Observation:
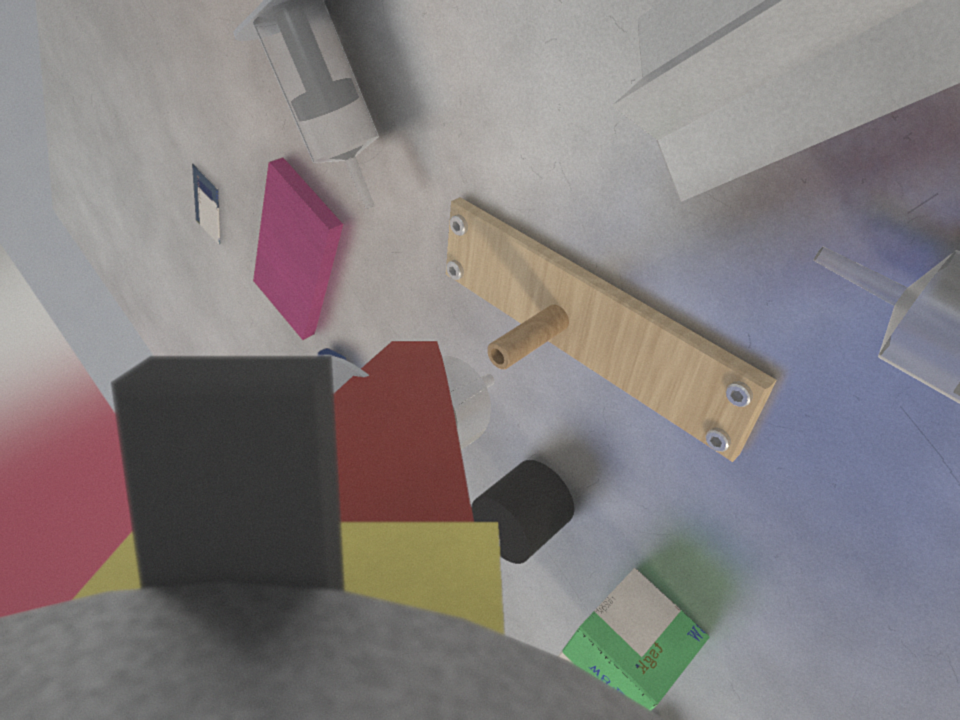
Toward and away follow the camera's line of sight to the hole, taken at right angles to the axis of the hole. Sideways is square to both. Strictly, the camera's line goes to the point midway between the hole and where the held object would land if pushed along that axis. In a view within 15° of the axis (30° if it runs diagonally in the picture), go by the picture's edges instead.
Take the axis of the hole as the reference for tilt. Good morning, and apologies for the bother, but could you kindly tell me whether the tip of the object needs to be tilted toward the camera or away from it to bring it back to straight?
Toward

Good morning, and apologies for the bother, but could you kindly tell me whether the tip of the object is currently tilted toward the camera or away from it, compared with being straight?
Away

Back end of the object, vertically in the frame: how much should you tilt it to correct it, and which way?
3.2°, down

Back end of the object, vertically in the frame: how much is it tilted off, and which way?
3.2°, up

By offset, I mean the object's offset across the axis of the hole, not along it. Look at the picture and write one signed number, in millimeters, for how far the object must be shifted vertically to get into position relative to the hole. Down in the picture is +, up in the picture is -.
-4.0 mm

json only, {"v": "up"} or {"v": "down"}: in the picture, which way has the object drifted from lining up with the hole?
{"v": "down"}

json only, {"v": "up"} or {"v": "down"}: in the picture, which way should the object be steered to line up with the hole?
{"v": "up"}
